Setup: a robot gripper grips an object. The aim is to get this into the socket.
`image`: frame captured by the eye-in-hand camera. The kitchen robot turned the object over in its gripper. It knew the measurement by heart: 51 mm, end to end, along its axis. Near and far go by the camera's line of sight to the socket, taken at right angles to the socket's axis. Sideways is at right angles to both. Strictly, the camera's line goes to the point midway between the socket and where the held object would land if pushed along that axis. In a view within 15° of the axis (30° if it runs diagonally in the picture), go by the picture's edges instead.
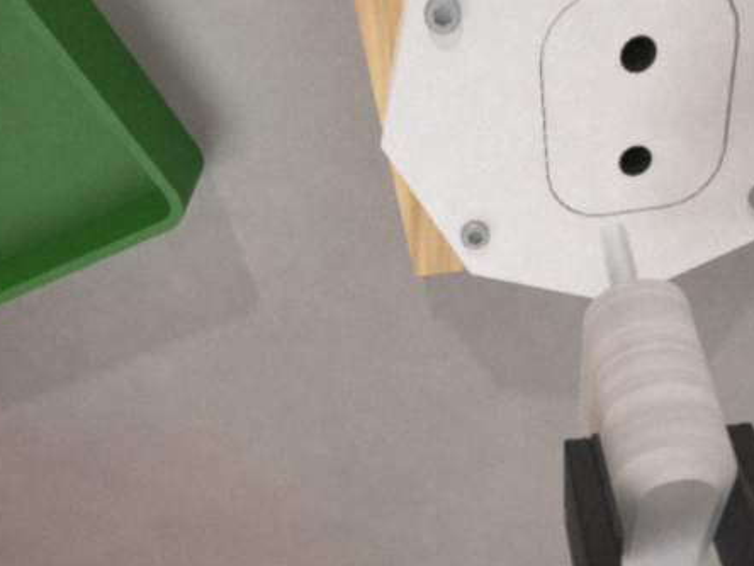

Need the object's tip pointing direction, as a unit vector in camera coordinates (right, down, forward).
[-0.03, -0.79, 0.62]

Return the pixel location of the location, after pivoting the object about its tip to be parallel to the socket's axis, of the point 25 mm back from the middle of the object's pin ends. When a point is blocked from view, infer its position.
(637, 377)

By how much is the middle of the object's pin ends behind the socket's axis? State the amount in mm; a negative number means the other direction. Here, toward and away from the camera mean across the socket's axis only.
+13.7

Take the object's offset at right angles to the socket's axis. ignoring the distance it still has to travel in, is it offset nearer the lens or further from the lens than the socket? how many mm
further from the lens, 13.7 mm

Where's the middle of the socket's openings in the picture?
(636, 110)

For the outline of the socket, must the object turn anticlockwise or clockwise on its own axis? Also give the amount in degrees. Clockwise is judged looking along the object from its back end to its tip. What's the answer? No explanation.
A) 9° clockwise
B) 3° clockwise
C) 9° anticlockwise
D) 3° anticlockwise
D

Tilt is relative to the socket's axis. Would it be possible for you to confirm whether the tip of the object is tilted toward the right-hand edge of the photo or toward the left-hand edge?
It is tilted toward the right-hand edge.

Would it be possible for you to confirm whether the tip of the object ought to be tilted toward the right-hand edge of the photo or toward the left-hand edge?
It ought to be tilted toward the left-hand edge.

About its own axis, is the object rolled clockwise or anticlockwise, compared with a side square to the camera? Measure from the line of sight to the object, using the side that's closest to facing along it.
Clockwise

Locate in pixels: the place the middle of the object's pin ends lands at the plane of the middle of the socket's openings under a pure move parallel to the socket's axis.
(588, 204)

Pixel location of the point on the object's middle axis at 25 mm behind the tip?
(633, 390)

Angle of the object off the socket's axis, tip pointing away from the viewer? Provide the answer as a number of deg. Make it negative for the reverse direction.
-6

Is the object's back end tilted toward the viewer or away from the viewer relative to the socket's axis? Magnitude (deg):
6° away

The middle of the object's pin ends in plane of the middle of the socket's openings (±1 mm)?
No

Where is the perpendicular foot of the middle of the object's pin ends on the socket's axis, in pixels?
(666, 177)

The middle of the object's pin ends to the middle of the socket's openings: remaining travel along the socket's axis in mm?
23.1 mm

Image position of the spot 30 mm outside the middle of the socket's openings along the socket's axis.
(676, 200)

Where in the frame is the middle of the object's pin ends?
(608, 275)
